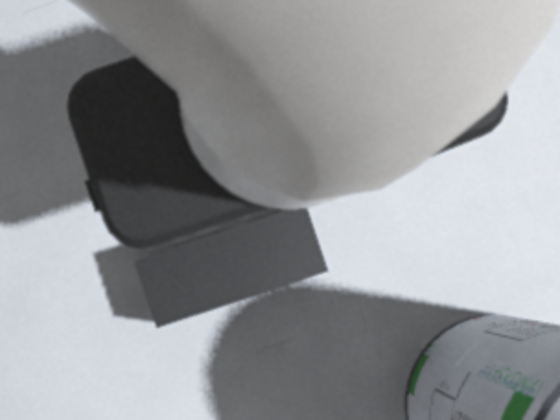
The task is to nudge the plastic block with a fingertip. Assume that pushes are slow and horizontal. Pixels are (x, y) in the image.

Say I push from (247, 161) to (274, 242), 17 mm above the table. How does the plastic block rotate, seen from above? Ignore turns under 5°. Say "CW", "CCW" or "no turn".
CW
